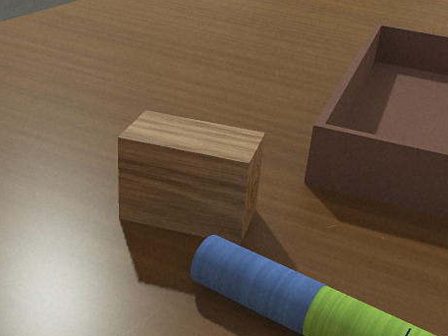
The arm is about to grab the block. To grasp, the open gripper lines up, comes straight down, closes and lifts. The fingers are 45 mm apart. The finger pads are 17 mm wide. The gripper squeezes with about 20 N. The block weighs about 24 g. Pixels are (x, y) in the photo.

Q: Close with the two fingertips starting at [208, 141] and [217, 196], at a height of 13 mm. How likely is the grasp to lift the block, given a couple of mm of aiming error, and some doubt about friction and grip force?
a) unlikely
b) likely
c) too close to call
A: a
